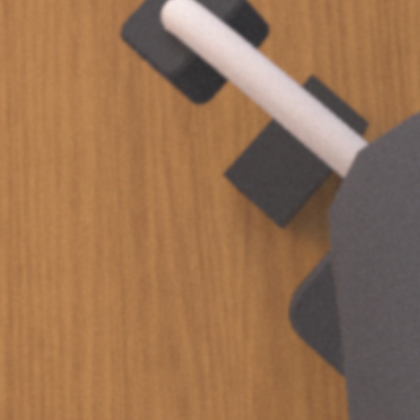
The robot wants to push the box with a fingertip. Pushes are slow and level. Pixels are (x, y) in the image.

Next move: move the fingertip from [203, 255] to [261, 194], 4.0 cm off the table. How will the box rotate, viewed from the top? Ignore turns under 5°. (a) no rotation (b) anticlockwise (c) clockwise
a
